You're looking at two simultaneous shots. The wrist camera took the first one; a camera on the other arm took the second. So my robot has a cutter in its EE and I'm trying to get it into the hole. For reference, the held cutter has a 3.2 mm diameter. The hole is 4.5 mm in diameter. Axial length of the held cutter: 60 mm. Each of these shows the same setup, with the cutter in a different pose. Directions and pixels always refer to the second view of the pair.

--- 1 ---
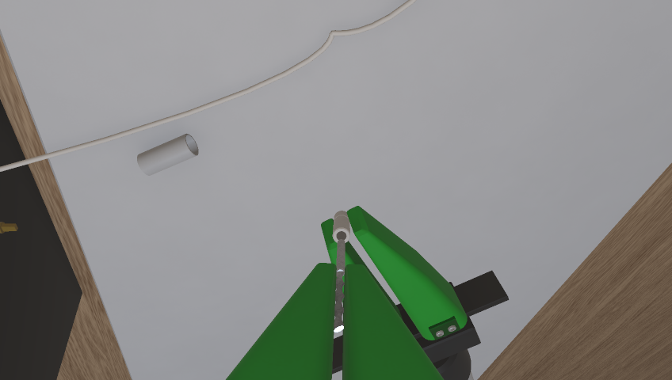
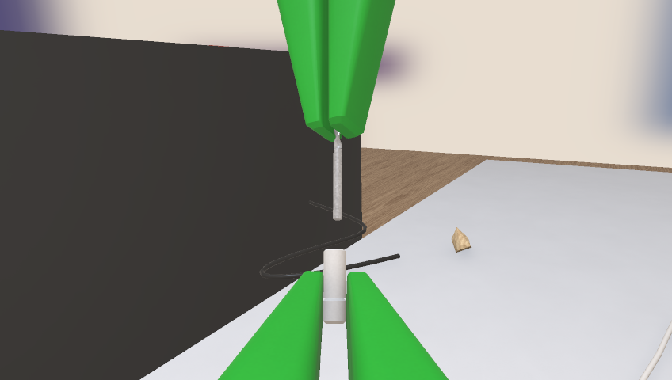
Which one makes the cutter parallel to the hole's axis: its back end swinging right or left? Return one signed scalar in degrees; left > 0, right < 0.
0
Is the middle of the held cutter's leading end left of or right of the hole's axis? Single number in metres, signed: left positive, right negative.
-0.001
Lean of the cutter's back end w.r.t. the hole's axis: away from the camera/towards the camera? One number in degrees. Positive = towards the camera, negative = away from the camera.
0
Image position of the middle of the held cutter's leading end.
[337, 219]
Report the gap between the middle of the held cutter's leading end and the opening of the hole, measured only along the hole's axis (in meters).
0.011

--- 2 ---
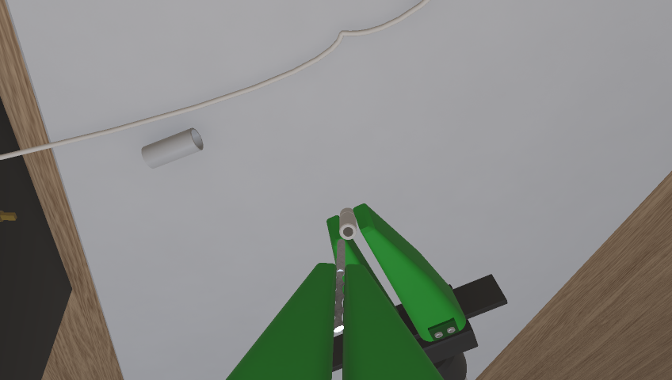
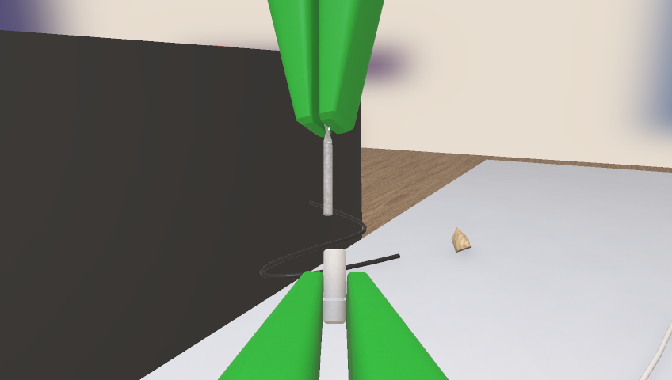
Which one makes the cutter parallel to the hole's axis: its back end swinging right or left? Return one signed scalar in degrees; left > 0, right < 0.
-1
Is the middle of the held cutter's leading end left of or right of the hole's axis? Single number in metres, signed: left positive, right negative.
0.003
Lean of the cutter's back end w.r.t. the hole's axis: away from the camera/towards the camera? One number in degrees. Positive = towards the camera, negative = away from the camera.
1
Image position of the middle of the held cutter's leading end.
[327, 215]
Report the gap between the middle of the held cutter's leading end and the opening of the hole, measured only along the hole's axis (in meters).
0.013

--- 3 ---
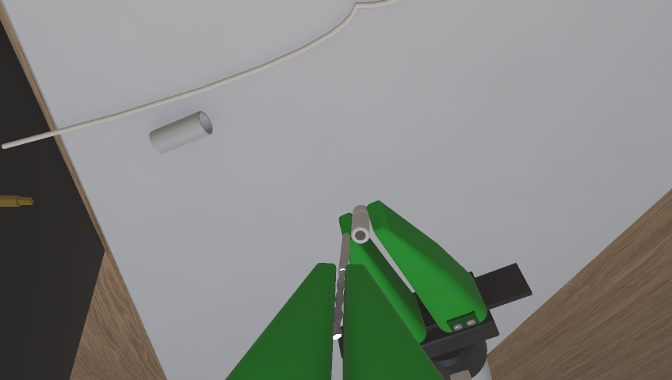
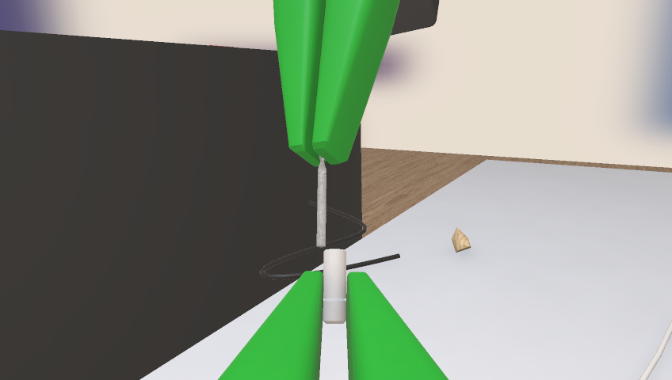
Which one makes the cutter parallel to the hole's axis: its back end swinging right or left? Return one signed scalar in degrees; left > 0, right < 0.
0
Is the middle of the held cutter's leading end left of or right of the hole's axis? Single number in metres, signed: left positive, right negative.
0.005
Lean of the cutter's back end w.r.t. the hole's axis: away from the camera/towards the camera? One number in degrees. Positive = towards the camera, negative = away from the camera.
0
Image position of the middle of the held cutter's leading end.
[321, 246]
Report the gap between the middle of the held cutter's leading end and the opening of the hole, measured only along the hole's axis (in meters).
0.002

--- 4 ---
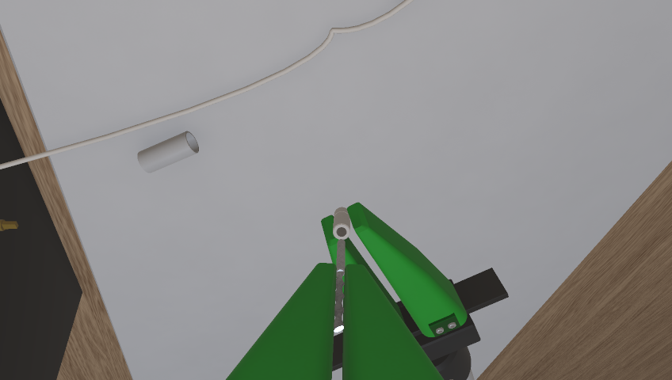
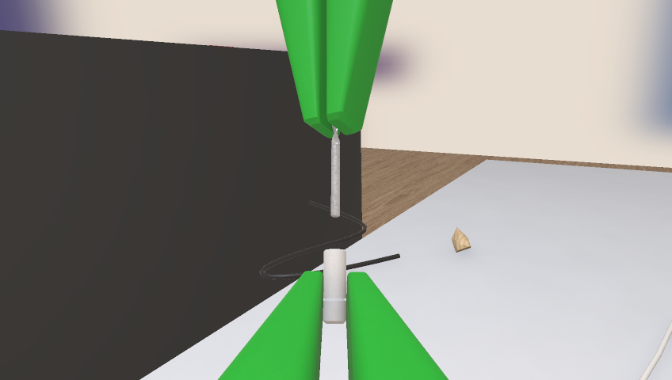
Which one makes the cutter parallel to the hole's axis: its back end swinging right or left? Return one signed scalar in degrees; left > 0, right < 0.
0
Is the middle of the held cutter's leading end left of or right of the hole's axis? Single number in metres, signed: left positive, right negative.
0.000
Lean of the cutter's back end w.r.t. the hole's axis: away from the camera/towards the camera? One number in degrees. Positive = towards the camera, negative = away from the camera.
0
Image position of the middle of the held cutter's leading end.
[335, 216]
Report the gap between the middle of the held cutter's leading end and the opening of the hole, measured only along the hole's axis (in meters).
0.012
